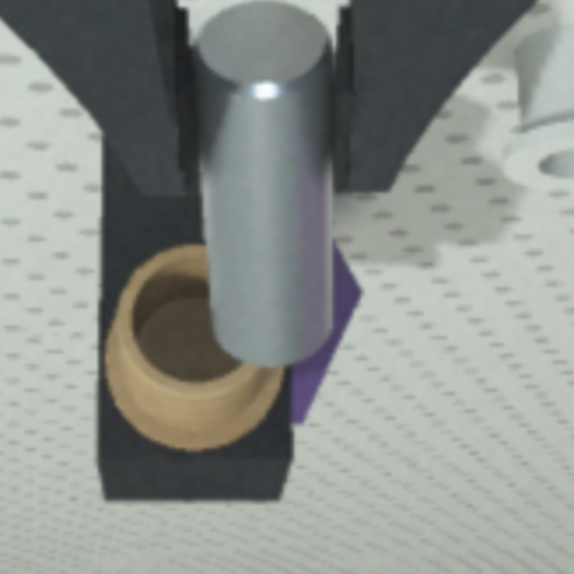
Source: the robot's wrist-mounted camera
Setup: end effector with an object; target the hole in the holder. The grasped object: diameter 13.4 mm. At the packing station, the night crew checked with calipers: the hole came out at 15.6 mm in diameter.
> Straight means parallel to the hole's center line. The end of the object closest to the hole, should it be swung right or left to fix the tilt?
It should be swung left.

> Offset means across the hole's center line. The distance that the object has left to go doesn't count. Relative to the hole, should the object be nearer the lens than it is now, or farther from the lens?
Farther

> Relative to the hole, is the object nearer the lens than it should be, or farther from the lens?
Nearer

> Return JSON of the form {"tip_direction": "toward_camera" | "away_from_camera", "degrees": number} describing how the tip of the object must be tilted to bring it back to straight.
{"tip_direction": "away_from_camera", "degrees": 22}

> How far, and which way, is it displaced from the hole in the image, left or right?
8.7 mm right
